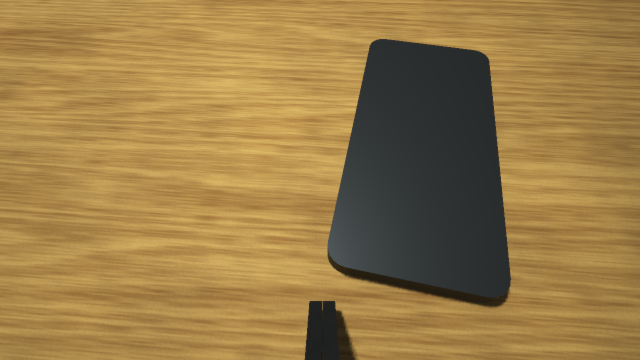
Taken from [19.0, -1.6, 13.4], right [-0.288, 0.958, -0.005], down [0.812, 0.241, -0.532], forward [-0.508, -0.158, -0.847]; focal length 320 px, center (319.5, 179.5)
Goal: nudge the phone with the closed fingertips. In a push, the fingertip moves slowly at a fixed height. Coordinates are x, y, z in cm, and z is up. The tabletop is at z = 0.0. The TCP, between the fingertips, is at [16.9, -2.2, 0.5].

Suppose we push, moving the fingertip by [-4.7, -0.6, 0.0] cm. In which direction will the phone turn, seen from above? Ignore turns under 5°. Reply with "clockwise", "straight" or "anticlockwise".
clockwise

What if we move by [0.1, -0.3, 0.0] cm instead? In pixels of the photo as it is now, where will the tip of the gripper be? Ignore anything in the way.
[314, 312]

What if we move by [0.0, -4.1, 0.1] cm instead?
[224, 280]
